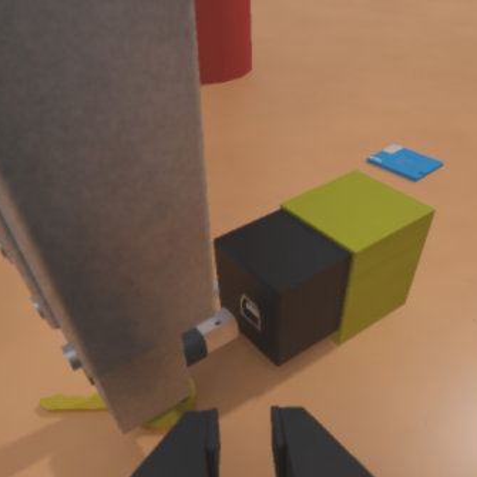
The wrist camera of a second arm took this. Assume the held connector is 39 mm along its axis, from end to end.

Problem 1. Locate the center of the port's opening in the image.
(250, 311)

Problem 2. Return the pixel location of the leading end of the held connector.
(231, 320)

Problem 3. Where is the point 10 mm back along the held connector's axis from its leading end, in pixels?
(203, 335)

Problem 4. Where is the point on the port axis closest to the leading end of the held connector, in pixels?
(233, 320)

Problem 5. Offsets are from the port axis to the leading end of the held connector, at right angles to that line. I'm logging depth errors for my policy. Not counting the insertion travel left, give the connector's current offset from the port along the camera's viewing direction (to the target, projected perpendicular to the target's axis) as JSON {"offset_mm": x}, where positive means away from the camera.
{"offset_mm": 2.1}

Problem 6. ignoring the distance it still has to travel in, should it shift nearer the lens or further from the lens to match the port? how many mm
nearer the lens, 2.1 mm

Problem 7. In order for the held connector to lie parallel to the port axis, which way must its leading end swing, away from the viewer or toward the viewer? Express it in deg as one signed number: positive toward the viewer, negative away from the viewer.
0.0

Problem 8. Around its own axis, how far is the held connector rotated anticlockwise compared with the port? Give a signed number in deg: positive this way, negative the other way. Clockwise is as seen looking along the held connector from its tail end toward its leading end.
0.0

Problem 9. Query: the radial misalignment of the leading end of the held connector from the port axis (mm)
2.1
